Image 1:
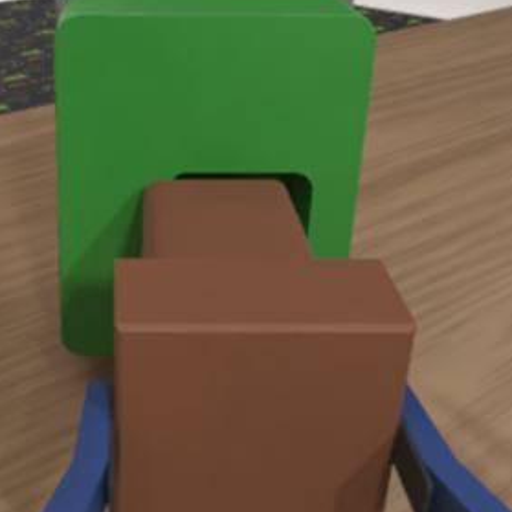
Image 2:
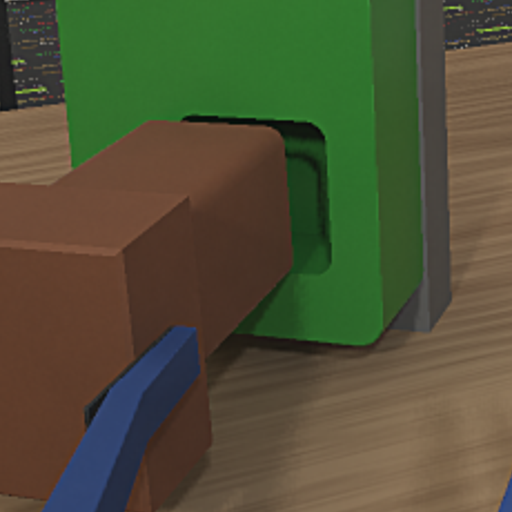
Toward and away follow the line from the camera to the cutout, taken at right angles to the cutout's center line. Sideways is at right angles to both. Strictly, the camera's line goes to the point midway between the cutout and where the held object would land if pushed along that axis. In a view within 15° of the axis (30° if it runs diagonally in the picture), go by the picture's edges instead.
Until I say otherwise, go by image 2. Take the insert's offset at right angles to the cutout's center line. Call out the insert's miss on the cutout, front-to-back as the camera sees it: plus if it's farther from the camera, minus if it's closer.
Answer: +5.0 mm

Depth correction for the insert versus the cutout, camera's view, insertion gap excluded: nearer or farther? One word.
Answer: nearer

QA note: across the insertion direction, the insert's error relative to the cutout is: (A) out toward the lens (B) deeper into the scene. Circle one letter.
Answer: B

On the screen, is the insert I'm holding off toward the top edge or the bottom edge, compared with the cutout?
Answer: top

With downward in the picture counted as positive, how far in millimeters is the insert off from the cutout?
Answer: -5.0 mm
